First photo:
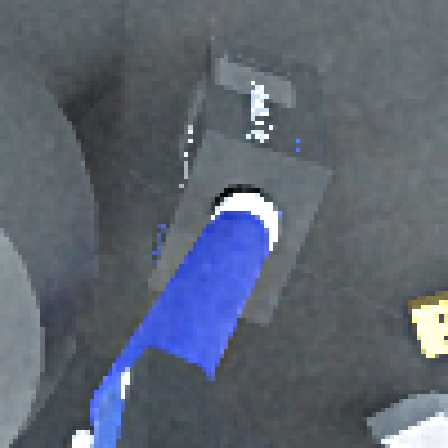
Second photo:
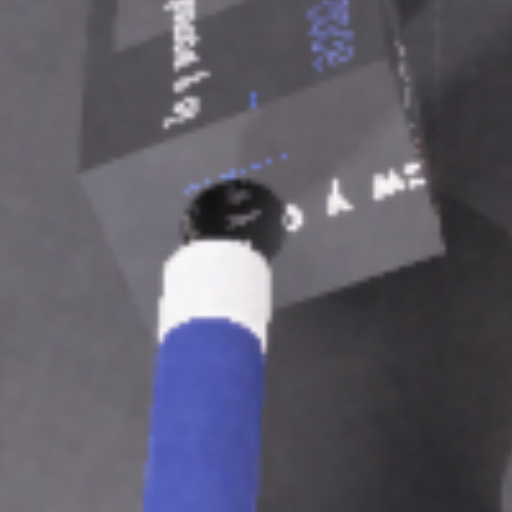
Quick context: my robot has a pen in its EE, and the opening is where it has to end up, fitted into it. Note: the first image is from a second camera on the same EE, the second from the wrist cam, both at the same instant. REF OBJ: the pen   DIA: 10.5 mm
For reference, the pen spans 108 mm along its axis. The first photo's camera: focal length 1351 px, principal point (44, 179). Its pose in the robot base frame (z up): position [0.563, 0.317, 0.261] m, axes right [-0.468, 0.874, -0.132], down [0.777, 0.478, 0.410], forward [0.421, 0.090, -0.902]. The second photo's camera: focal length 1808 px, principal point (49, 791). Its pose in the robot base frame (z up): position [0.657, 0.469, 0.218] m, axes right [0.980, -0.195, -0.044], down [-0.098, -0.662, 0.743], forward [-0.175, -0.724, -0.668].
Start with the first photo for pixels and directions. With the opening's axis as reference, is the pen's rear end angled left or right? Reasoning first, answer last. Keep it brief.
Leading end at (246, 223)
50 mm back along its center line: (195, 315)
If it were straight, that would be at (248, 389)
The difference has a component of 52.3 px left
At about 7.69 px/mm, that's 52.3 / 7.69 = 6.8 mm
Its rear end leans asin(6.8 / 50) = 8° that way, so its leading end points right
So: Left

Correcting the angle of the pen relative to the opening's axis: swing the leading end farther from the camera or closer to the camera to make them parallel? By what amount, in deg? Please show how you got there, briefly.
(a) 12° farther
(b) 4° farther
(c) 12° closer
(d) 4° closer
Leading end at (246, 223)
50 mm back along its center line: (195, 315)
If it were straight, that would be at (248, 389)
The difference has a component of 67.5 px closer to the camera
At about 6.55 px/mm, that's 67.5 / 6.55 = 10.3 mm
Its rear end leans asin(10.3 / 50) = 12° that way, so its leading end points farther from the camera
So: c

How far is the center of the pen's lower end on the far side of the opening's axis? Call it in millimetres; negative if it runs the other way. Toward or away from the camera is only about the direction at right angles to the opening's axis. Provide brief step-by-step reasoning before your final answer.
The first photo: leading end at (246, 223), opening at (241, 213)
The second photo: leading end at (217, 271), opening at (235, 228)
Let g be the gap along the axis, d the offset away from the first photo's camera, and s the offset to the right in the first photo
s ≈ 0.9 mm
In the first photo it looks 1.5 mm out along the axis: 0.43 g + 0.9 d = 1.5
In the second photo it looks 4.1 mm out along the axis: 0.51 g - 0.51 d - 0.69 s = 4.1
Solving: g = 7.4 mm, d = -1.9 mm
So: -1.9

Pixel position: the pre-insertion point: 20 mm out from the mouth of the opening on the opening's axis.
(241, 268)

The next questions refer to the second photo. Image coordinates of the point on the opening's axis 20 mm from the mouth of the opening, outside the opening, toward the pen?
(240, 340)

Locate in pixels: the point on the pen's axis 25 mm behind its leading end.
(202, 470)

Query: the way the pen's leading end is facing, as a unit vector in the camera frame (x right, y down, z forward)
[0.10, -0.88, 0.47]

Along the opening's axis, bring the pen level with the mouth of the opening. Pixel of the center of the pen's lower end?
(216, 232)

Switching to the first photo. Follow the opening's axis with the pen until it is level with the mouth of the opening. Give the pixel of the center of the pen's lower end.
(246, 204)

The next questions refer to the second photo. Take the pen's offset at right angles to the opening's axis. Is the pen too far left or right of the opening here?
left

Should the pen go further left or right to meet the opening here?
right
